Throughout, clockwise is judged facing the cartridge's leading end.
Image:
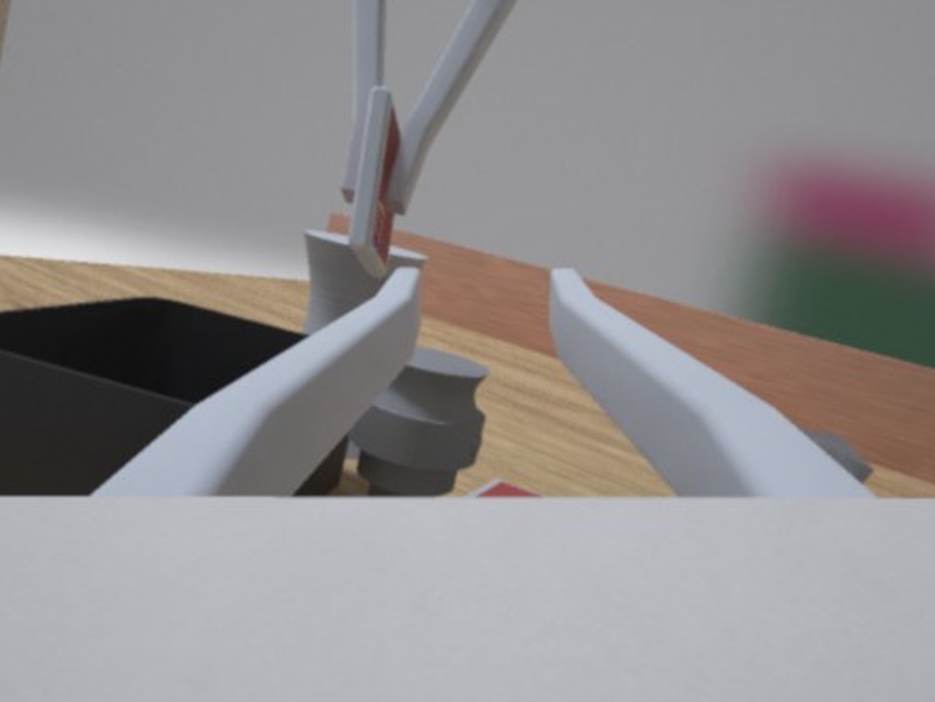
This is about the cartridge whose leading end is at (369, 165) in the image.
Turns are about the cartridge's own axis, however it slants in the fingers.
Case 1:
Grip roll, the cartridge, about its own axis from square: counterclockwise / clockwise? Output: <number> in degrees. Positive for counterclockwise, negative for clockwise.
6
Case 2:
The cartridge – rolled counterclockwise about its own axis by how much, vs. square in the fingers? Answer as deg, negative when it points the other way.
6
